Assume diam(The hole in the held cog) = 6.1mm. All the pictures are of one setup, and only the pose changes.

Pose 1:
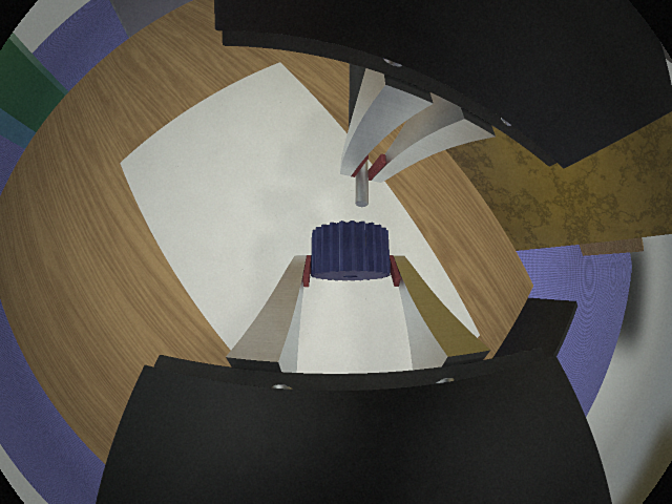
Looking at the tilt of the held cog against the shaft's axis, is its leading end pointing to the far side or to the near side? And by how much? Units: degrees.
near side, 1°
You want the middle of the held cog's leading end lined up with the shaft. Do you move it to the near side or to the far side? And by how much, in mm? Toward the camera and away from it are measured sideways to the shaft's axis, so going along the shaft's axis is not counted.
near side, 7 mm
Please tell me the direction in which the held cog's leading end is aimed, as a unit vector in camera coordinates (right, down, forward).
[0.00, -0.98, 0.19]

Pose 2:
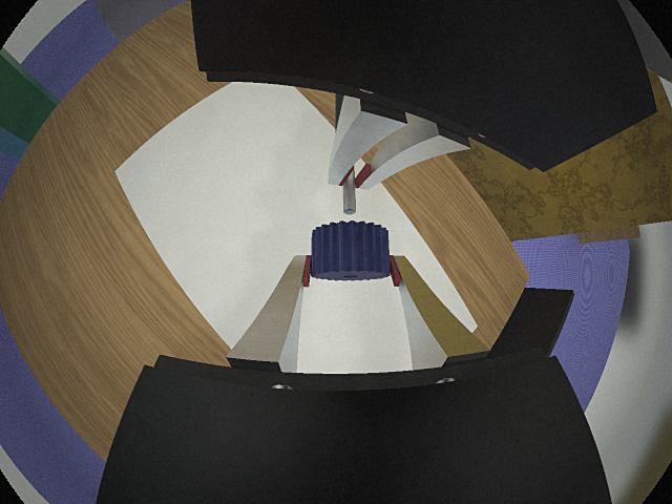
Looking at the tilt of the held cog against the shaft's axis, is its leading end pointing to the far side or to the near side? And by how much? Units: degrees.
0°
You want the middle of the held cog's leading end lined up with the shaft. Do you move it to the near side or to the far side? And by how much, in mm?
0 mm
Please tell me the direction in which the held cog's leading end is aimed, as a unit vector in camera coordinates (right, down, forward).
[0.00, -0.98, 0.19]

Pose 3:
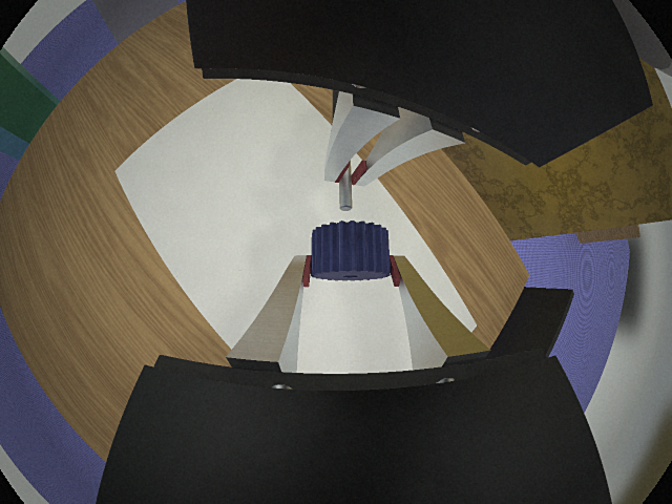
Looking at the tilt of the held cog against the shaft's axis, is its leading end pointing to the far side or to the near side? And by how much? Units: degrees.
0°
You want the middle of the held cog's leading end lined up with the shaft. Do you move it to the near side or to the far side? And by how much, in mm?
0 mm
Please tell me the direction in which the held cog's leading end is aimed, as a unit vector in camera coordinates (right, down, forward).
[0.00, -0.98, 0.19]

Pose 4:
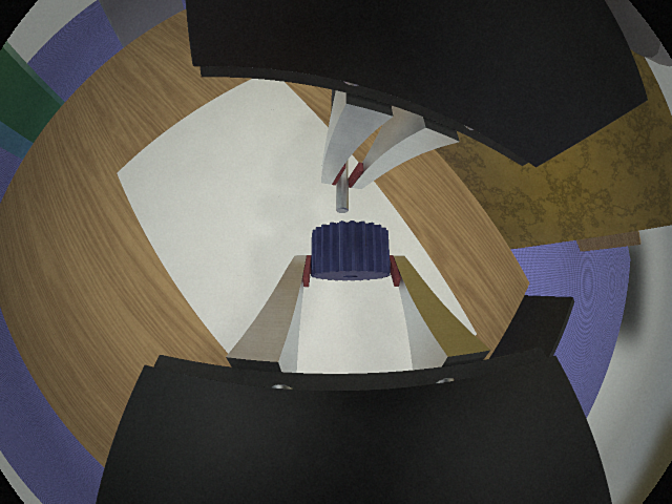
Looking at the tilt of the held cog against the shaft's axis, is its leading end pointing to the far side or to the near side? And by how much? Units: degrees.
near side, 2°
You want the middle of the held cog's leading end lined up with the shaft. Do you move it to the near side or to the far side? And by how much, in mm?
0 mm
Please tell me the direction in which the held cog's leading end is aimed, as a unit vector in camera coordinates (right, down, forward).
[0.00, -0.98, 0.19]

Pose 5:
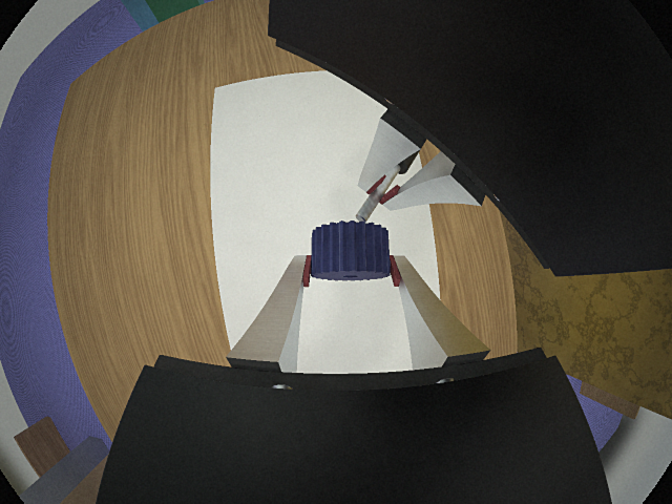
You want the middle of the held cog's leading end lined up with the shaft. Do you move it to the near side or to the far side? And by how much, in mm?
far side, 2 mm
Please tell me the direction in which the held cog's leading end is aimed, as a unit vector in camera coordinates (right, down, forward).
[0.00, -0.98, 0.19]

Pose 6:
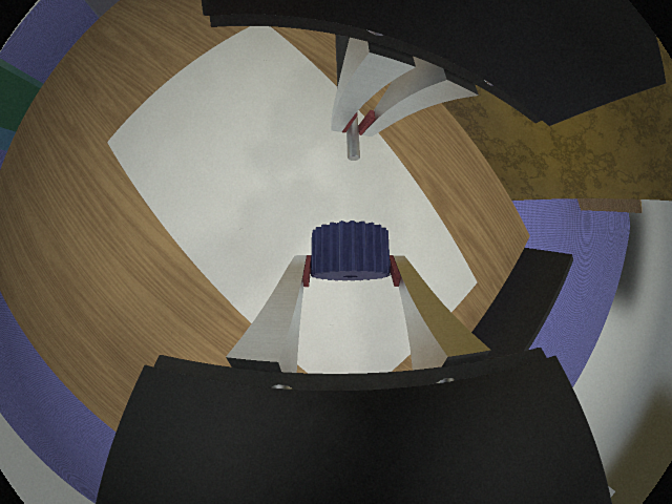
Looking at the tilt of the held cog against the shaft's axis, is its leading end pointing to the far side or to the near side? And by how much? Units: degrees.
far side, 10°
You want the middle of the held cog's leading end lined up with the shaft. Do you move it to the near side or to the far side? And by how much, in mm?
near side, 5 mm
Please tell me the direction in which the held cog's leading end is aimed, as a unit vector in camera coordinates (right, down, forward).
[0.00, -0.98, 0.19]

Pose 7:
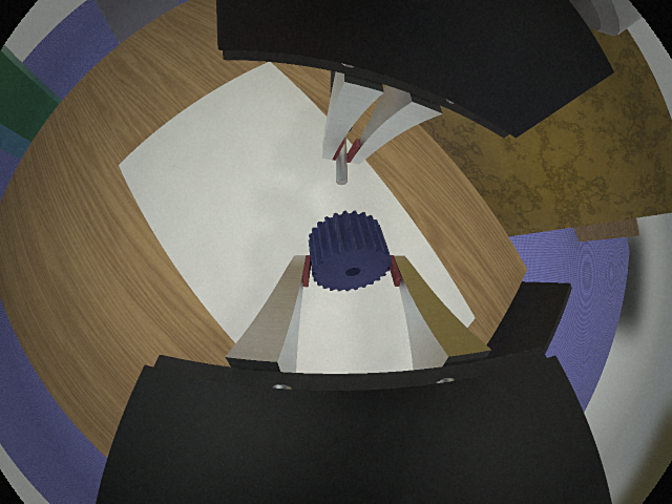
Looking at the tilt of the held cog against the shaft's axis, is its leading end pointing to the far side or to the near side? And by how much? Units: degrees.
far side, 23°
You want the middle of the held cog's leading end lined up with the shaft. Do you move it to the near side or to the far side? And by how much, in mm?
far side, 1 mm
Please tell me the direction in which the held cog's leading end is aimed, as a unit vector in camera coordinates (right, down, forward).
[-0.14, -0.81, 0.57]

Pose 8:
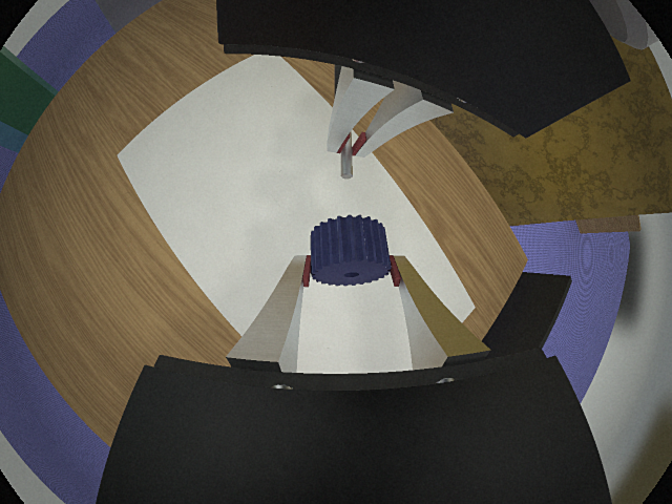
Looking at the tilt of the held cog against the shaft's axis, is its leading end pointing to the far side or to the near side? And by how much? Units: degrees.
far side, 14°
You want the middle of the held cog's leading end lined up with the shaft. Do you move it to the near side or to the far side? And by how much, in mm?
far side, 1 mm
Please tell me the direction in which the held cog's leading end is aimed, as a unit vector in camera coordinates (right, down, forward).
[-0.05, -0.93, 0.37]
